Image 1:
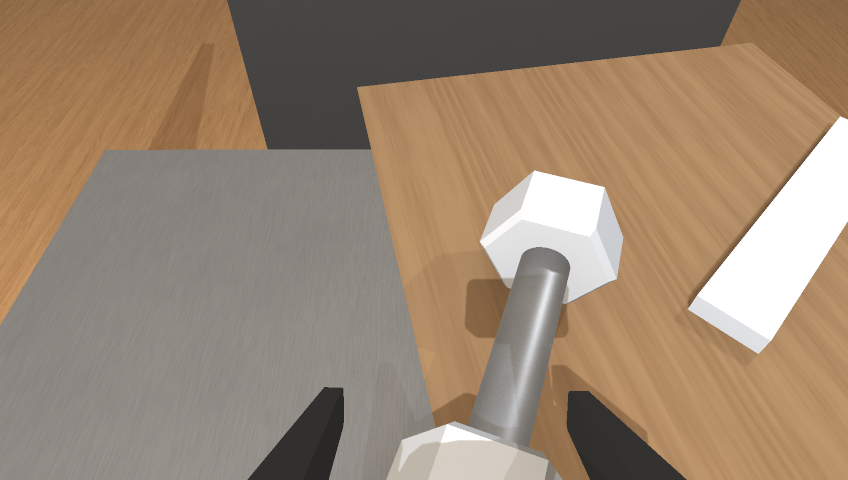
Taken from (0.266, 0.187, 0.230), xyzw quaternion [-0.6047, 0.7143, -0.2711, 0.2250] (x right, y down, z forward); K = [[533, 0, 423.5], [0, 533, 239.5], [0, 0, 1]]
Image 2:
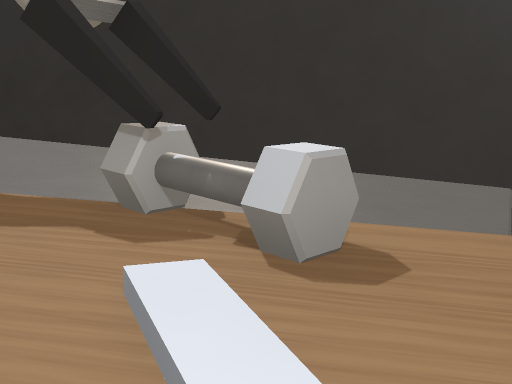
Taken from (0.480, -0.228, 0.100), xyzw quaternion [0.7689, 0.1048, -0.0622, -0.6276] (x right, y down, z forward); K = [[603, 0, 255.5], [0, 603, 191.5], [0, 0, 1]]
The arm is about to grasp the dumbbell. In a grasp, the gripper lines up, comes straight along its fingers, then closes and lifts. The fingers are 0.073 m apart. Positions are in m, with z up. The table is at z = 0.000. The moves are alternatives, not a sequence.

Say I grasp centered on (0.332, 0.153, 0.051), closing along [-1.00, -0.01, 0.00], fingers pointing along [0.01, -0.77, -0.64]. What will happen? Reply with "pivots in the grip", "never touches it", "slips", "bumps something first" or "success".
bumps something first

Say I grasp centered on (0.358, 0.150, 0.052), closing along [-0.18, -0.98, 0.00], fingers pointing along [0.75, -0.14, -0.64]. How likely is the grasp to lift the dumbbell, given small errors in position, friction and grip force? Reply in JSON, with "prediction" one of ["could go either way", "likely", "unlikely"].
{"prediction": "unlikely"}

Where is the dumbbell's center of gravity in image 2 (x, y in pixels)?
(218, 181)
